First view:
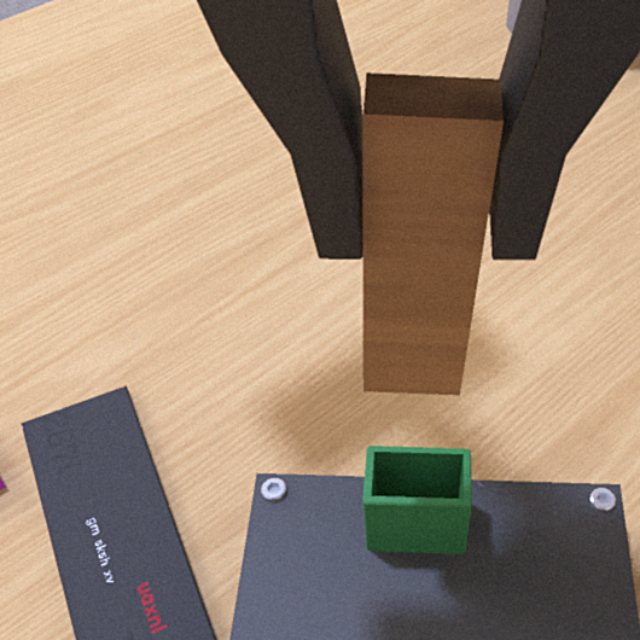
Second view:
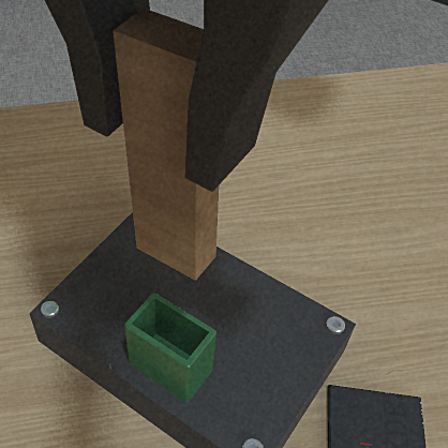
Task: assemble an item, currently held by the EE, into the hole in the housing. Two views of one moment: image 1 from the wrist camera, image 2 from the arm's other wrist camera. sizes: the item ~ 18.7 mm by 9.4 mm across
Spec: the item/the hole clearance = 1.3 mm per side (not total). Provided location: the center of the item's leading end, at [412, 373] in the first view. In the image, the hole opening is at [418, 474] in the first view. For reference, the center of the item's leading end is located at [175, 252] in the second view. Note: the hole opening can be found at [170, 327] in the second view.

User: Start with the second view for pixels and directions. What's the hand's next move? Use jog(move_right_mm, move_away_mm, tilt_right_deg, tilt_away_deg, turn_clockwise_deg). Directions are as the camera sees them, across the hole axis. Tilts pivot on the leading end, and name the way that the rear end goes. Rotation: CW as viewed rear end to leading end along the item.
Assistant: jog(-1.7, 0.8, 1, -2, 1)
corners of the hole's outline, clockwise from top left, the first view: [374, 451], [463, 454], [463, 499], [371, 496]
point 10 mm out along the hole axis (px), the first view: [418, 452]
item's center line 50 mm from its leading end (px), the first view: [427, 175]
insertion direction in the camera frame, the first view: [-0.01, 0.61, 0.79]
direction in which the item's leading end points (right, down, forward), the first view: [-0.04, 0.60, 0.80]
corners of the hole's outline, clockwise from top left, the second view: [154, 297], [209, 332], [187, 360], [131, 323]
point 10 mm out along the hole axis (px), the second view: [170, 310]
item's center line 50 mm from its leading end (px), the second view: [170, 95]
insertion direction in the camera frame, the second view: [0.02, 0.63, 0.78]
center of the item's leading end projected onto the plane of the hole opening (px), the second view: [175, 330]
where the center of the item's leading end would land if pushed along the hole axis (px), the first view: [410, 475]
